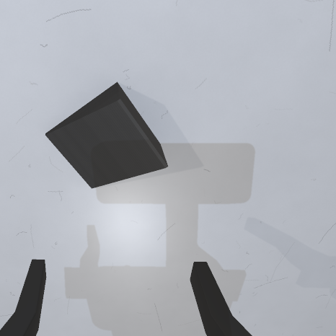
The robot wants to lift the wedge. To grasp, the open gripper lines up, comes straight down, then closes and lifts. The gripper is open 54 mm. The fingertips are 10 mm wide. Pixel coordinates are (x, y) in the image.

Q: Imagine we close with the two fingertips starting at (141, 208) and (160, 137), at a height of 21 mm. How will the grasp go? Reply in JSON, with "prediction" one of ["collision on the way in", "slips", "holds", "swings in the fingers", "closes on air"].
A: {"prediction": "slips"}
